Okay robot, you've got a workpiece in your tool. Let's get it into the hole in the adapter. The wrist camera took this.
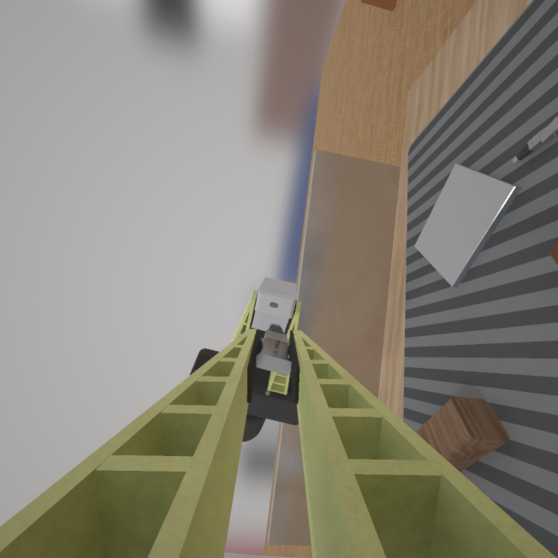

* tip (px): (275, 327)
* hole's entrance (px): (273, 305)
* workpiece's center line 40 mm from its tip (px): (273, 360)
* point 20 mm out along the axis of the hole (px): (271, 313)
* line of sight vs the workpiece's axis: 17.8°
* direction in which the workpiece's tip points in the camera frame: [-0.01, -0.22, 0.98]
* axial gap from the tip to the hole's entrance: 63.1 mm
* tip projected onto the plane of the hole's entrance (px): (281, 295)

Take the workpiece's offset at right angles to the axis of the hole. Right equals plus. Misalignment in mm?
3.7 mm

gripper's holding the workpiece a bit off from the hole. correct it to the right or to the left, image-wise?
to the left

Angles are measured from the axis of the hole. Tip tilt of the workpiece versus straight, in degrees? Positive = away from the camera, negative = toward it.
+3.5°

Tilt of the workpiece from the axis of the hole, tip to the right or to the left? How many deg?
left, 2.3°

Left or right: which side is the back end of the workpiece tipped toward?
Right

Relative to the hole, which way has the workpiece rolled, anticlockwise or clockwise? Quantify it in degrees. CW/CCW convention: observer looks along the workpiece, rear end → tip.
Hard to tell from this view: probably between 30.0° clockwise and 0.0°. A closer look or another angle would help.

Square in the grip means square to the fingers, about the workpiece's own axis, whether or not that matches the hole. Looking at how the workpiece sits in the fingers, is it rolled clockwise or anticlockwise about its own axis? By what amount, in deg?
Unclear from this view: somewhere between 26.0° clockwise and 4.0° anticlockwise. I'd look again from closer, or from another side.

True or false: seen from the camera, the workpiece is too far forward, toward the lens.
True

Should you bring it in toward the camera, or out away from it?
Out away from it
